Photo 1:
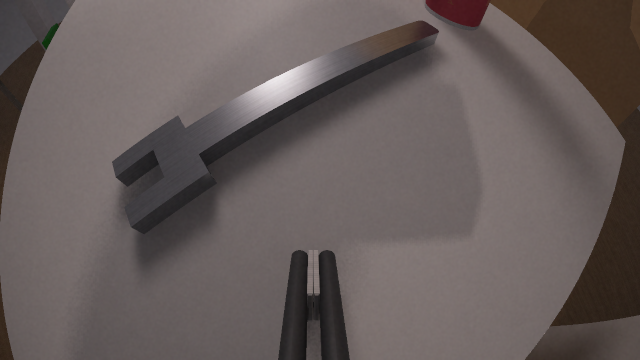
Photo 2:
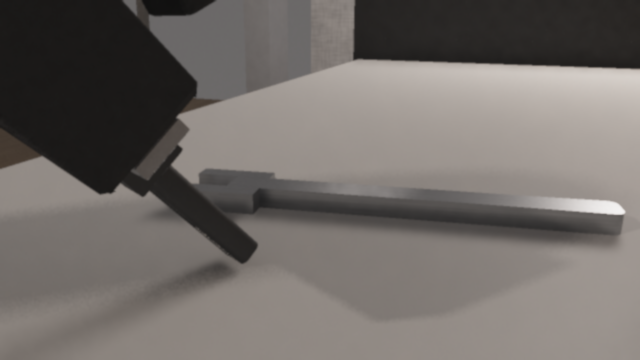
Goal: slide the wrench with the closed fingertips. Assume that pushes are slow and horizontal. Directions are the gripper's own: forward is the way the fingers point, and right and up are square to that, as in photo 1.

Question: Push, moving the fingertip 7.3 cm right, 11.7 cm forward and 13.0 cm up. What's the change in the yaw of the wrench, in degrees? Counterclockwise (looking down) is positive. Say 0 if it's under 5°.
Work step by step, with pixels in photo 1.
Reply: The push goes from (313, 262) to (403, 32).
In photo 1, it goes mostly up.
The center of mass is at (295, 89).
The push's line passes right of the center of mass.
Pushing up, right of the center of mass, turns it counterclockwise.
Answer: 9

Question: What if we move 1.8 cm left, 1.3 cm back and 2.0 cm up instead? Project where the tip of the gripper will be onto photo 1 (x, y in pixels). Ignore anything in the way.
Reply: (262, 235)
